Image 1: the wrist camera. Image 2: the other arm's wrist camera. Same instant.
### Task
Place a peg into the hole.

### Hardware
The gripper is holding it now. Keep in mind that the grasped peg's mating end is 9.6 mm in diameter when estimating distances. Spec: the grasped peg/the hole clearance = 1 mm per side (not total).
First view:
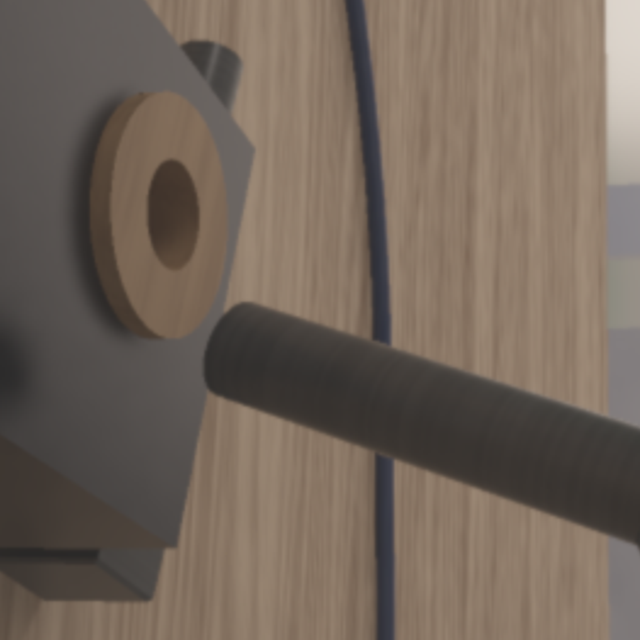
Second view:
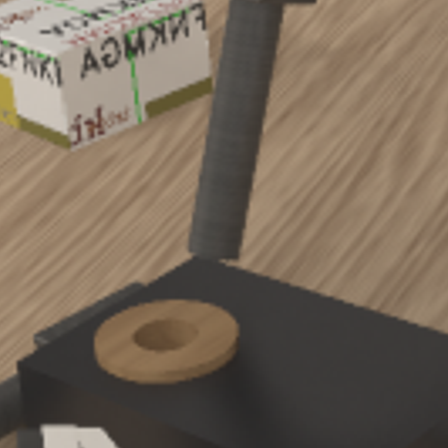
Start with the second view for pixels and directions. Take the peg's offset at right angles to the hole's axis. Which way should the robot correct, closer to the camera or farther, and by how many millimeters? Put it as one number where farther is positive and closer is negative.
-11.0 mm

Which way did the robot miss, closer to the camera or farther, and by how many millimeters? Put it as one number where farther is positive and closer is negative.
+11.0 mm

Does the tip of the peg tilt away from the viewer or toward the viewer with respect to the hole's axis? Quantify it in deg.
12° toward

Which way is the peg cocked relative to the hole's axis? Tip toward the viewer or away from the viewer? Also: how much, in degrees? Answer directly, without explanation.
12° toward

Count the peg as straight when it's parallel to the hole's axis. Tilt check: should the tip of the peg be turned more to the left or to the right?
right

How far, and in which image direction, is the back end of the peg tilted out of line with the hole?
16° to the right

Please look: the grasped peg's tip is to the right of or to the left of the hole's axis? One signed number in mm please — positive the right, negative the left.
10.0

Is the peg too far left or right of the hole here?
right
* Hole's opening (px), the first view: (174, 214)
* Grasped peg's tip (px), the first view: (235, 349)
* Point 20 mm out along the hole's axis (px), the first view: (358, 207)
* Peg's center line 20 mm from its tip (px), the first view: (410, 408)
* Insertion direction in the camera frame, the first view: [-0.98, 0.04, 0.20]
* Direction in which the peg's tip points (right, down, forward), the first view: [-0.89, -0.22, 0.40]
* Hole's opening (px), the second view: (165, 334)
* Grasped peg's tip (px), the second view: (213, 253)
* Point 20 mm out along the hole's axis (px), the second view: (152, 234)
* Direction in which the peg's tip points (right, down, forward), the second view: [-0.13, 0.97, 0.22]
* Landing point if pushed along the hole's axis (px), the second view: (218, 299)
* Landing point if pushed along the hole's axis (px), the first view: (147, 351)

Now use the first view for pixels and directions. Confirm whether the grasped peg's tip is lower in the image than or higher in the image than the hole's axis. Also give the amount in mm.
13.6 mm lower

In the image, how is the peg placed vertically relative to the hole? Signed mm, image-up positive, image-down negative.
-13.6 mm
